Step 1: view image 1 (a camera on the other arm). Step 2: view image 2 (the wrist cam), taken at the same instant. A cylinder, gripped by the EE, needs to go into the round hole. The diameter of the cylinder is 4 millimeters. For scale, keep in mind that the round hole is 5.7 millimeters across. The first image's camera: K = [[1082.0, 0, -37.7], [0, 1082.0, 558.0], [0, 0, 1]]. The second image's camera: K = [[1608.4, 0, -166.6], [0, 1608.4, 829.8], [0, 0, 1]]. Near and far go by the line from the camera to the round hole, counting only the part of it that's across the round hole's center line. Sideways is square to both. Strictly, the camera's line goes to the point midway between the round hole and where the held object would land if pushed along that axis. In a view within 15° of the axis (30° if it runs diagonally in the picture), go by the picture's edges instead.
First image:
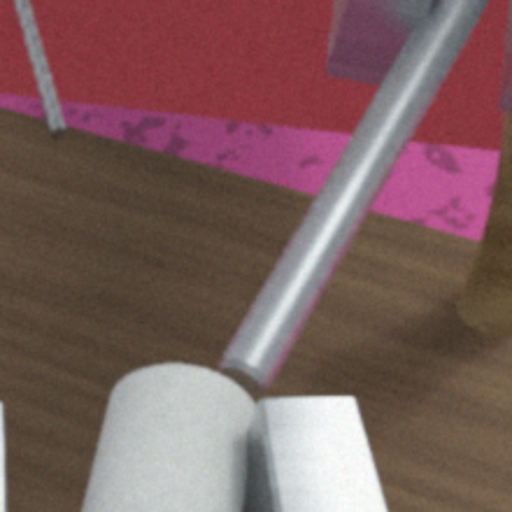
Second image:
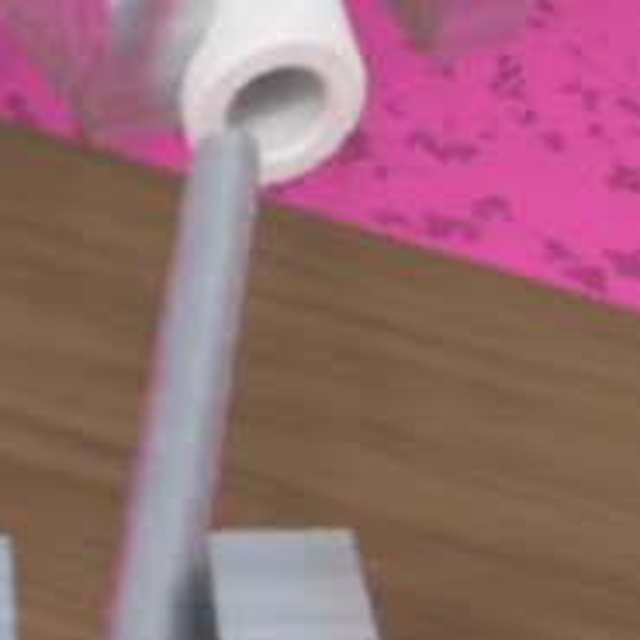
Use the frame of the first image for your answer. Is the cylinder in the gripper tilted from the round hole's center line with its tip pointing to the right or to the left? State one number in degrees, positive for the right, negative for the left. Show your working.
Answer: Tip at (239, 381)
30 mm back along its center line: (411, 84)
If it were straight, that would be at (292, 97)
The difference has a component of 111.3 px to the right
At about 12.83 px/mm, that's 111.3 / 12.83 = 8.7 mm
Its rear end leans asin(8.7 / 30) = 17° that way, so its tip points to the left
So: -17
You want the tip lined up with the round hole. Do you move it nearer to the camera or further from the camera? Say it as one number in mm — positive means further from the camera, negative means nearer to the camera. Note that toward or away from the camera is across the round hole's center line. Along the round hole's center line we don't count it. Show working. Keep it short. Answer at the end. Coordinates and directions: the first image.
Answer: The first image: tip at (239, 381), round hole at (183, 407)
The second image: tip at (226, 158), round hole at (276, 115)
Let g be the gap along the axis, d the offset away from the first image's camera, and s the offset to the right in the first image
s ≈ 3.5 mm
In the first image it looks 2.5 mm out along the axis: 0.81 g - 0.59 d + 0.02 s = 2.5
In the second image it looks 1.1 mm out along the axis: 0.65 g + 0.67 d - 0.36 s = 1.1
Solving: g = 3.3 mm, d = 0.4 mm
So: -0.4
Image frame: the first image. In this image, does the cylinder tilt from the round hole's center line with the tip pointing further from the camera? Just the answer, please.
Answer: yes
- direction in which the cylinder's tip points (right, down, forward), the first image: [-0.51, 0.82, -0.26]
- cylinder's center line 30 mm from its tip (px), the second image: (169, 503)
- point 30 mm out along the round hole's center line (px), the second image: (392, 515)
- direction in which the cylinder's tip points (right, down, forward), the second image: [0.23, -0.78, 0.58]
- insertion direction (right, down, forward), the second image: [-0.06, -0.87, 0.49]
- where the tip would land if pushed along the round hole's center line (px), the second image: (216, 120)
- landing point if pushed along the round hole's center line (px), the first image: (232, 418)
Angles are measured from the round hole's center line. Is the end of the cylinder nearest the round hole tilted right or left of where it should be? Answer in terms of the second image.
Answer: right
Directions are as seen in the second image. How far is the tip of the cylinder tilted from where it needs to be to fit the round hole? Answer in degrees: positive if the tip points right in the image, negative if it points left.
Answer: +12°
